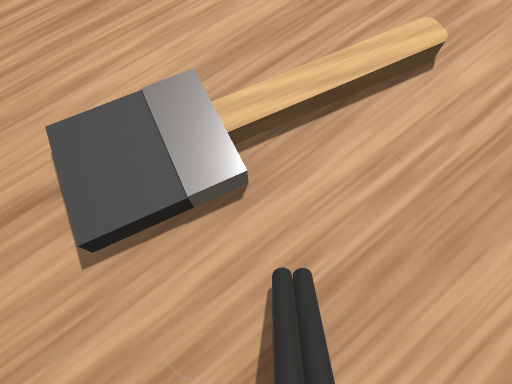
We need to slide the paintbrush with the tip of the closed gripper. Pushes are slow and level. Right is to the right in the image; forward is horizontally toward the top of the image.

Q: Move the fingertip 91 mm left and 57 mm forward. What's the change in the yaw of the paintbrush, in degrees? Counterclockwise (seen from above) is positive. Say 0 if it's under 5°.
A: -25

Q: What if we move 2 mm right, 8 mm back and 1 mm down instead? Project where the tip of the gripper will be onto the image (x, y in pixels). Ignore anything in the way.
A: (296, 305)

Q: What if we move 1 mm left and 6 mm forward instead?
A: (287, 266)
